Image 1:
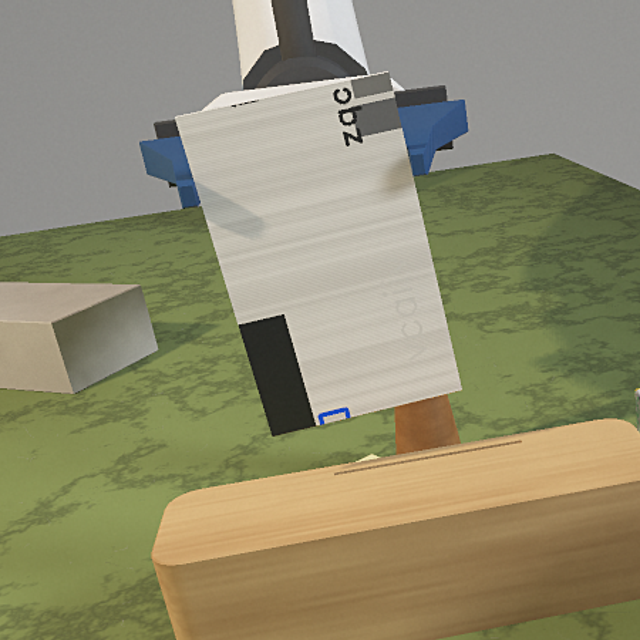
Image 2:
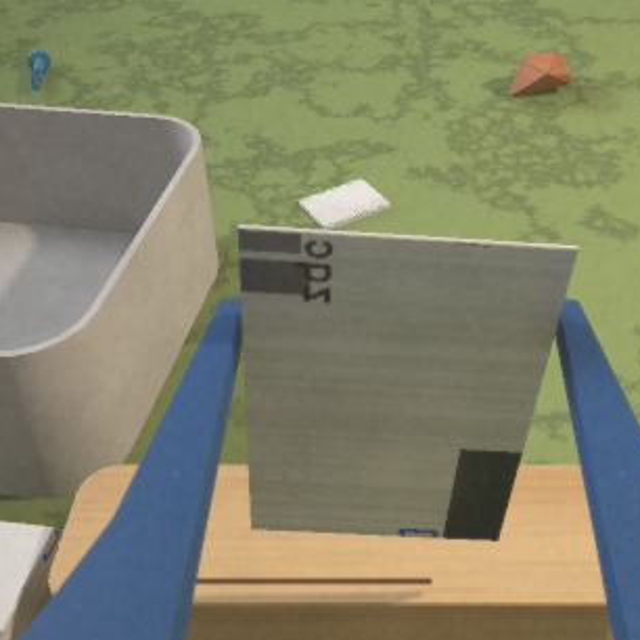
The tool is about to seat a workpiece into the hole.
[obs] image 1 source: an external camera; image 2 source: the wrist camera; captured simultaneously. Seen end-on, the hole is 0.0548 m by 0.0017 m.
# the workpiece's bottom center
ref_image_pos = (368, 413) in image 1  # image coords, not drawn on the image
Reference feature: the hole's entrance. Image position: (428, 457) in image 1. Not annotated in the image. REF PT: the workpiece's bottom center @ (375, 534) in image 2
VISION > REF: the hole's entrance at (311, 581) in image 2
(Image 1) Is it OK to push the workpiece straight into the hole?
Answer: Not yet. Tilt the workpiece's upper end 5° right and 5° toward the camera, pivoting on its bottom. Shift the workpiece 14.8 mm right. Then push it straight in.
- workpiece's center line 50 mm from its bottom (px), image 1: (320, 236)
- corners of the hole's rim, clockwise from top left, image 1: (336, 472), (519, 440), (520, 442), (336, 475)
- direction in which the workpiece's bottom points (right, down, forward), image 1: [0.20, 0.92, 0.33]
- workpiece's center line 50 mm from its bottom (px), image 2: (392, 384)
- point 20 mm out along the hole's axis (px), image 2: (306, 525)
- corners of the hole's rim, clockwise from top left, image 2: (195, 577), (428, 577), (428, 584), (194, 584)
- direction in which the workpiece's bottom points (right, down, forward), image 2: [-0.08, 0.74, 0.67]
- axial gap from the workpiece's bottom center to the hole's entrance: 16.9 mm
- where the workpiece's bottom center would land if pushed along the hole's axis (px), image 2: (376, 580)
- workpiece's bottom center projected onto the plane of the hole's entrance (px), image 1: (377, 466)
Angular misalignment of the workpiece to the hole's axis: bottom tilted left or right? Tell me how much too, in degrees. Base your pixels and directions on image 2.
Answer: left, 4°
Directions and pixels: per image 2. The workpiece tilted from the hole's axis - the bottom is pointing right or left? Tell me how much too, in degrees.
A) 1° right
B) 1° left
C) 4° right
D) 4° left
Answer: D
